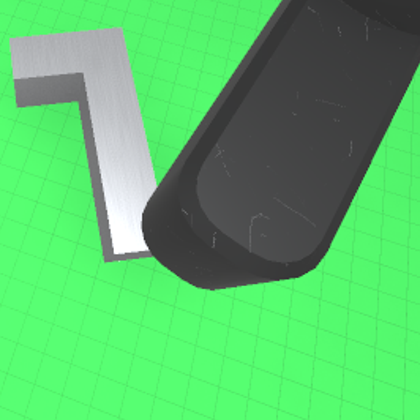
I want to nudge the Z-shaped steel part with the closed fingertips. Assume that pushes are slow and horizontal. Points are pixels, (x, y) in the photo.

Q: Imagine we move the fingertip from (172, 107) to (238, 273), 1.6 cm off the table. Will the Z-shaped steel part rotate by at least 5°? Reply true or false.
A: true
